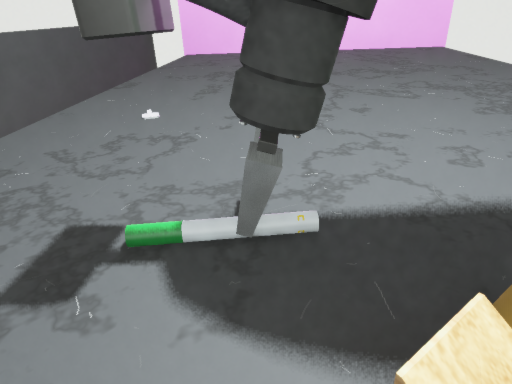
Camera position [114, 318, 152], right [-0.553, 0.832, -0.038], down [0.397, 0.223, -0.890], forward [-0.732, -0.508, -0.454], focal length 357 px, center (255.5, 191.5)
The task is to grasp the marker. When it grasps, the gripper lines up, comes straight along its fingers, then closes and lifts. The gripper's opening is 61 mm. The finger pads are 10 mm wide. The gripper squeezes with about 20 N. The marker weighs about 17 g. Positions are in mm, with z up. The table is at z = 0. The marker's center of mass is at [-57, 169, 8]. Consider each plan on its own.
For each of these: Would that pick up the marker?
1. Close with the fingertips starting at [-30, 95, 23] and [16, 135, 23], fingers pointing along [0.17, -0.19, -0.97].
No
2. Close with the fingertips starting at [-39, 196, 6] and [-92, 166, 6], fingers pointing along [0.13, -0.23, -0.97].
Yes
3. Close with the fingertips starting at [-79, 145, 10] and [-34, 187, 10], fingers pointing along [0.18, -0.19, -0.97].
Yes
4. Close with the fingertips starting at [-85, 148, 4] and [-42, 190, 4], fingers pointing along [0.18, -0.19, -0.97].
Yes
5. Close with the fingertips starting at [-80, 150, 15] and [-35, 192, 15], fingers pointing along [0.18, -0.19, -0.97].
No
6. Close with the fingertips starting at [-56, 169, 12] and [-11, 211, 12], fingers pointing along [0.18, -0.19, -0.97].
No
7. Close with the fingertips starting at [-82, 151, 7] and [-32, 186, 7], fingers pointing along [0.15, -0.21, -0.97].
Yes
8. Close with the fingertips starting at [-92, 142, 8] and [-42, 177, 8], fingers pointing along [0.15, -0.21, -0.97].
Yes
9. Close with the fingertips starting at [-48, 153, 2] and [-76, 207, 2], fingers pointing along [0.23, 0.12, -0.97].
No
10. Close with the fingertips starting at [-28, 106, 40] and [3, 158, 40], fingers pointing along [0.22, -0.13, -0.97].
No
